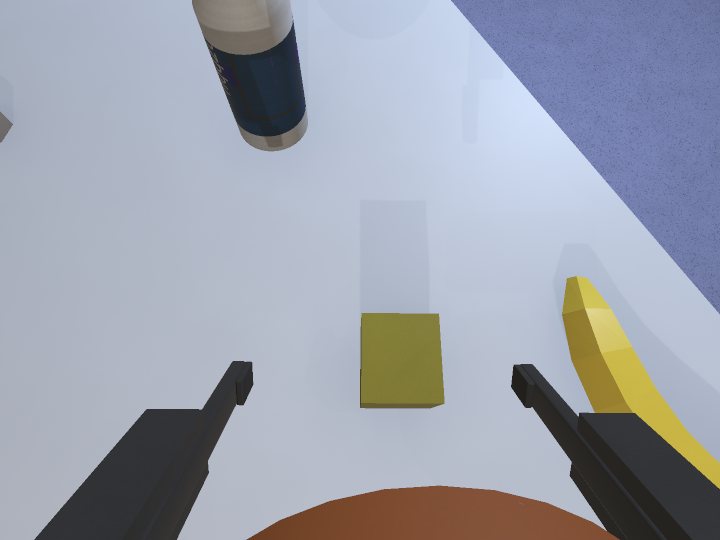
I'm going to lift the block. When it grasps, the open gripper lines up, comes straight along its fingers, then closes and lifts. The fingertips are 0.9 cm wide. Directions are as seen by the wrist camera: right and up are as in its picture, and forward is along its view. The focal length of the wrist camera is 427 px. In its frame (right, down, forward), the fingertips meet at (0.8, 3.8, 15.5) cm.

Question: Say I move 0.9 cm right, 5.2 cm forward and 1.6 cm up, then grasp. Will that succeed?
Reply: Yes.
